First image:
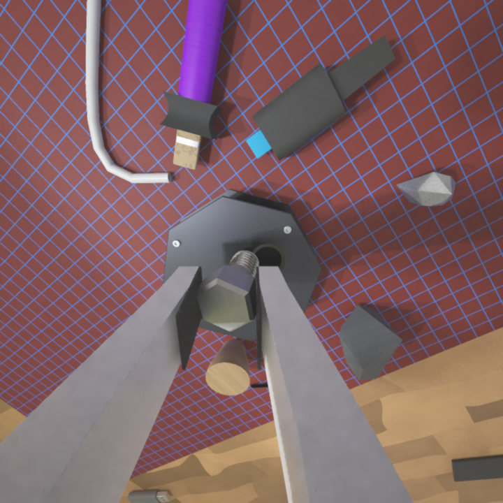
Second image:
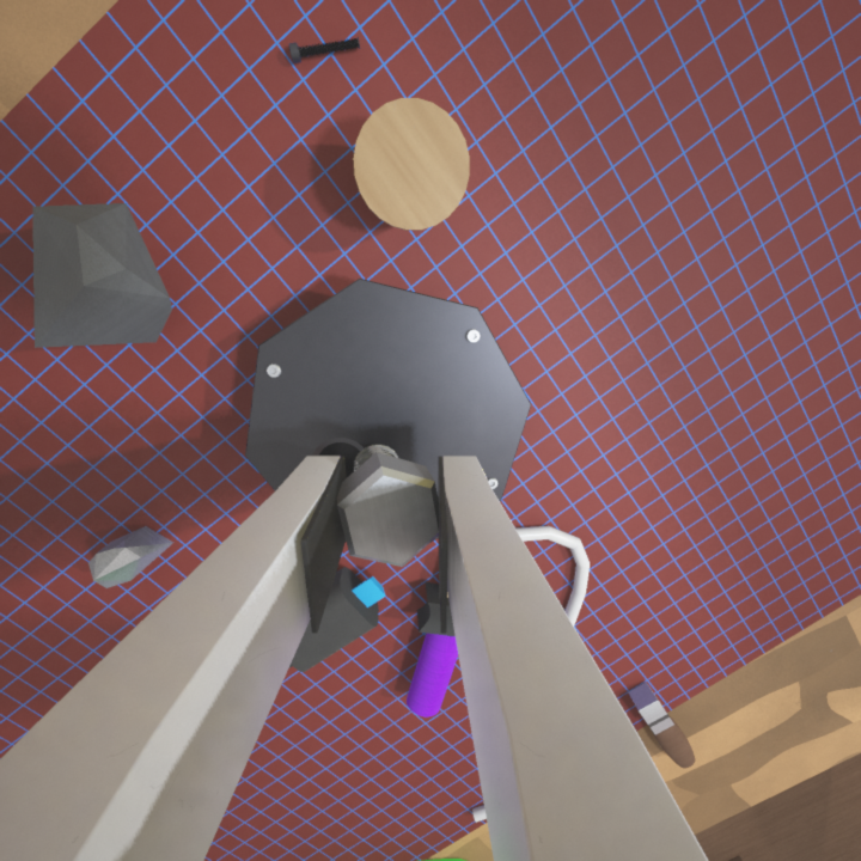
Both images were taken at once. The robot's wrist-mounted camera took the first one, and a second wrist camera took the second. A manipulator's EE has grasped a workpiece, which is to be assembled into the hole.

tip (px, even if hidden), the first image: [246, 261]
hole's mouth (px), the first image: [267, 260]
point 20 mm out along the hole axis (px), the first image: [266, 276]
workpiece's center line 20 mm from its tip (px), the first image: [236, 280]
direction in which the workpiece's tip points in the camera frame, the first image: [0.21, -0.43, 0.88]
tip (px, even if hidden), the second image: [376, 465]
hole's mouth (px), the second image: [340, 465]
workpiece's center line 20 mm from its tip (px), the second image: [383, 487]
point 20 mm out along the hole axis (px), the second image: [334, 490]
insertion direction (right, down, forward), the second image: [-0.09, -0.31, 0.95]
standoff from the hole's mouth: 2.7 mm
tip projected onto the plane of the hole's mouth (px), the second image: [376, 462]
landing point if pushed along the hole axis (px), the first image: [246, 260]
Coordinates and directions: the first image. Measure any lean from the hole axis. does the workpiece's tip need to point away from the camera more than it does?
yes
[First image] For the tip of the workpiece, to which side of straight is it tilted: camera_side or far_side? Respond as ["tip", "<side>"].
["tip", "camera_side"]
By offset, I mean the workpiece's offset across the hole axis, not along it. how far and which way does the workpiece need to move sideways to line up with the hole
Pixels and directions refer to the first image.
12.2 mm right
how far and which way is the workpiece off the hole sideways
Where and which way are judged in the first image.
12.2 mm left
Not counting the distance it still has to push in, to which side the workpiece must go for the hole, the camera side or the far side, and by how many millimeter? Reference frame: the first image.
To the camera side, 2.2 mm.
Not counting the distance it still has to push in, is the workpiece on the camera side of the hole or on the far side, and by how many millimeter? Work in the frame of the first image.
On the far side, 2.2 mm.
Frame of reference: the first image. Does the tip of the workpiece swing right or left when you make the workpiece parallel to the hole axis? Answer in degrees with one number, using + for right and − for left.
-7
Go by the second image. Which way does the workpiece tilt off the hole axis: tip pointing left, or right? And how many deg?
6 degrees left
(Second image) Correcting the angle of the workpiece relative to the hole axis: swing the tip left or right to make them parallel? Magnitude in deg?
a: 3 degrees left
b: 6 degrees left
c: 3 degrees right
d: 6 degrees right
d
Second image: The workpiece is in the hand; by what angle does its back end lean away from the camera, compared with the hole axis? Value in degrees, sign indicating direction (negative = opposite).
-5
